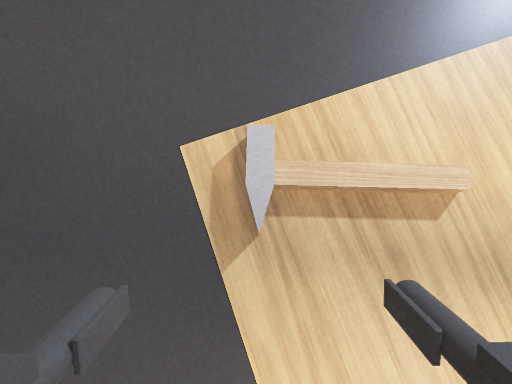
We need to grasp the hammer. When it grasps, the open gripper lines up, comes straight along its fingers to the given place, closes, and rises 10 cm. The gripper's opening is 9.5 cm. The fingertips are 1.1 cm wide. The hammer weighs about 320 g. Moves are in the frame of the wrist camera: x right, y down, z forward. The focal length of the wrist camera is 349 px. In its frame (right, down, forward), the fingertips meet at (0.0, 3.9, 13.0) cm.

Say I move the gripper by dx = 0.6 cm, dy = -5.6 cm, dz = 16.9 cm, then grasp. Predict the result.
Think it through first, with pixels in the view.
Open fingertips: (207, 173) and (318, 170)
Their height above the table: 0.6 cm
Way in: a finger hits the hammer at (323, 177).
Answer: A finger hits the hammer on the way in.
